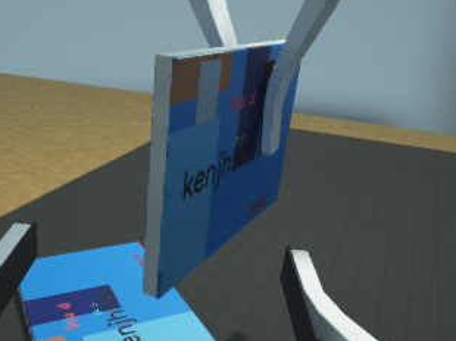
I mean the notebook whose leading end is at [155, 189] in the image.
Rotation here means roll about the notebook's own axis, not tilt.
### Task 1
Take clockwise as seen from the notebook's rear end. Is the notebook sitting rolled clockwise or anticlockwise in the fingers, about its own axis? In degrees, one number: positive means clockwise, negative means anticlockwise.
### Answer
-5

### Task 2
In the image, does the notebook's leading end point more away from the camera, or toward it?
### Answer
Toward
